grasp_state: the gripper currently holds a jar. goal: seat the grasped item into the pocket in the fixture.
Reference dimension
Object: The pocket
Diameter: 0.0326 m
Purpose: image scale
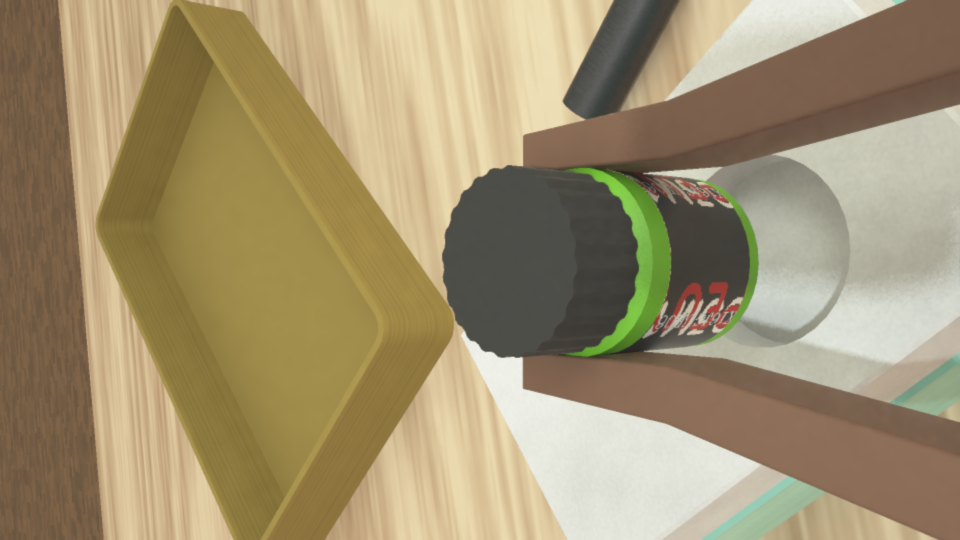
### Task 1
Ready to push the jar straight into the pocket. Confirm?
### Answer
Yes. It's lined up and straight, so guide it straight in.
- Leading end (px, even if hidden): [692, 262]
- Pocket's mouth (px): [758, 251]
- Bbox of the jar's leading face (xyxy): [636, 192, 754, 332]
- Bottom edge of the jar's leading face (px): [691, 332]
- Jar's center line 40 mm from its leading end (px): [513, 261]
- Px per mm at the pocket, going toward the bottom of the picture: 5.9
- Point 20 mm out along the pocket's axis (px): [688, 250]
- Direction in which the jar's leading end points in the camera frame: [0.73, 0.00, 0.69]
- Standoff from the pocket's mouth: 0.016 m
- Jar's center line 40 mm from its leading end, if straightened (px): [513, 261]
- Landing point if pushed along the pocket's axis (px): [748, 262]
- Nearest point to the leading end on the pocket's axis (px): [701, 250]
